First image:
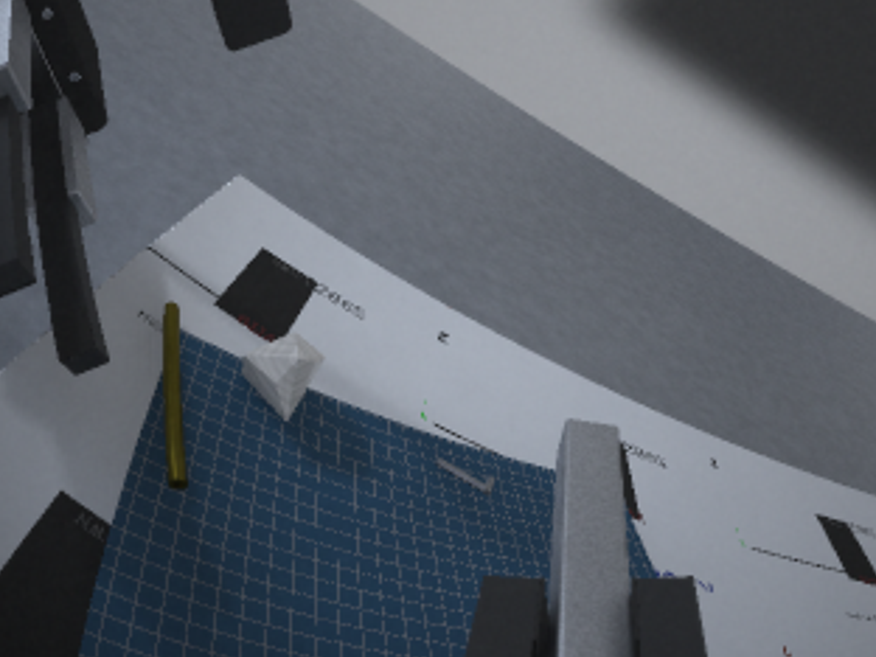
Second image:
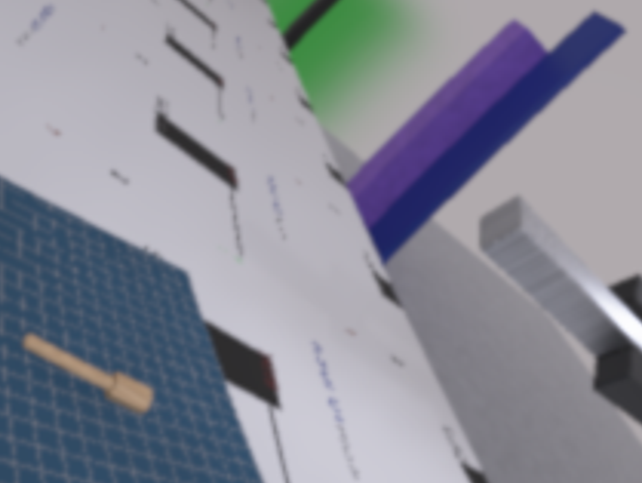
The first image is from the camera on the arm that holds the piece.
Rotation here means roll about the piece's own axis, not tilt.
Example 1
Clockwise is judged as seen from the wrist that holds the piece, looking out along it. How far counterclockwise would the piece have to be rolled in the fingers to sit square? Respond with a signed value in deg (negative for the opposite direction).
13
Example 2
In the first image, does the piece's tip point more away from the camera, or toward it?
Away
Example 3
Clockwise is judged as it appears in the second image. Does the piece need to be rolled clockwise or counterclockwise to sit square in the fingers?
Clockwise
